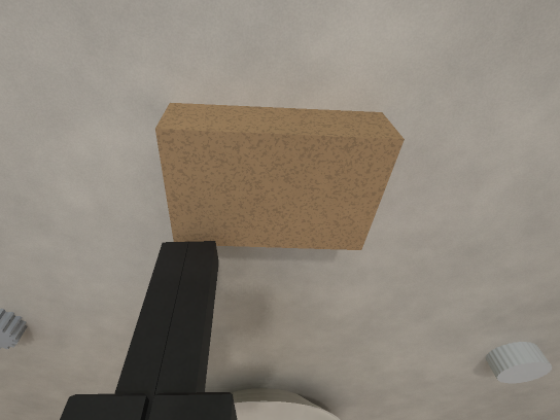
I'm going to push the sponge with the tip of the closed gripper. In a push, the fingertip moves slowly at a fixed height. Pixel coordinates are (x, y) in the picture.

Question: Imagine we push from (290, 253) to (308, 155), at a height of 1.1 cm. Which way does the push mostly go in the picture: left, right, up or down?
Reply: up

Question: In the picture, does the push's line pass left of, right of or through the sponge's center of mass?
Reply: Right of it

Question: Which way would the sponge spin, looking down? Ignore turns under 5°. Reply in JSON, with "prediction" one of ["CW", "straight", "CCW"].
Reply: {"prediction": "CCW"}
